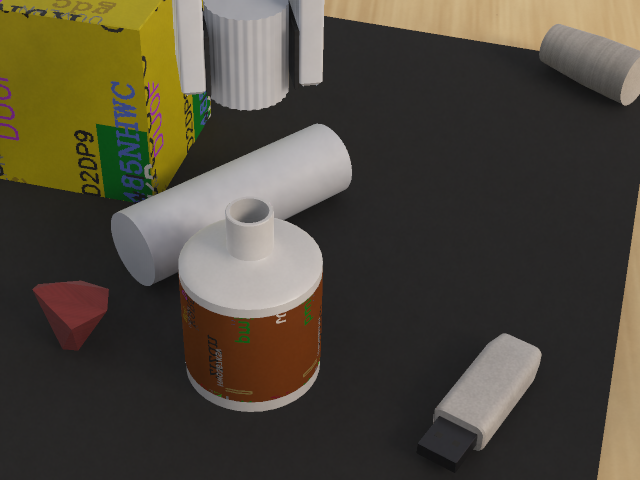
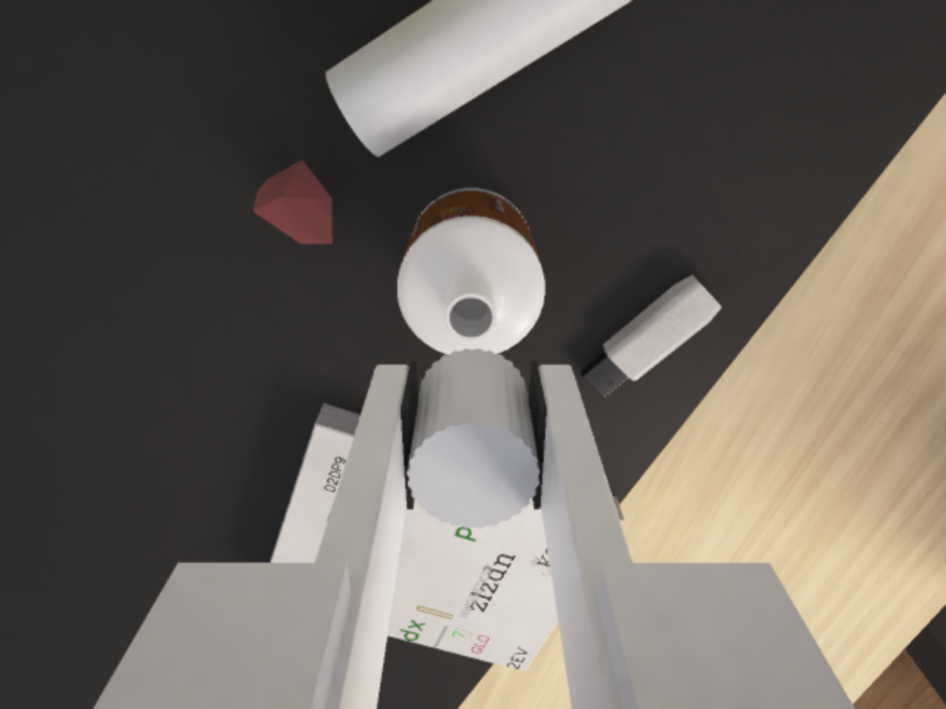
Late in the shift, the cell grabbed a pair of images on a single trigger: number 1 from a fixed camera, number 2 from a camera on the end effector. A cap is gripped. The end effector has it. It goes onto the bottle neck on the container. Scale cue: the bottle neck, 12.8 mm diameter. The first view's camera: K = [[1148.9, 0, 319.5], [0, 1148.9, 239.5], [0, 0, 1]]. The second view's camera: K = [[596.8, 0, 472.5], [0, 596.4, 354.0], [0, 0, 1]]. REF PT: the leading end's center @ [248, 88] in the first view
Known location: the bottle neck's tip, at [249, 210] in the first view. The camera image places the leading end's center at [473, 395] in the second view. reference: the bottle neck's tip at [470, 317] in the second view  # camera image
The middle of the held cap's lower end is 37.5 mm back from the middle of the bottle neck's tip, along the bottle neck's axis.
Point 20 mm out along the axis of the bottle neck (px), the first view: [247, 148]
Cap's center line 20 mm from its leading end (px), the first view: [246, 14]
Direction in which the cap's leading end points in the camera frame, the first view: [-0.02, 0.77, 0.64]
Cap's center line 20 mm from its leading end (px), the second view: [473, 462]
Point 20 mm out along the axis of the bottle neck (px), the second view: [470, 355]
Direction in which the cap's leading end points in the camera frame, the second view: [0.00, -0.45, 0.89]
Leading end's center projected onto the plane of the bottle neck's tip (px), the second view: [472, 316]
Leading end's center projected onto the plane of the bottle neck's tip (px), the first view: [251, 209]
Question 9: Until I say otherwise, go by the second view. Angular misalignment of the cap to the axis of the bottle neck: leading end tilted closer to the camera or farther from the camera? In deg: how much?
0°
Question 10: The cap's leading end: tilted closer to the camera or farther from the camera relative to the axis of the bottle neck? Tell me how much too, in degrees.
0°
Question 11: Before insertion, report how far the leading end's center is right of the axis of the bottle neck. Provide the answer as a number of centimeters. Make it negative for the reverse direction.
0.0
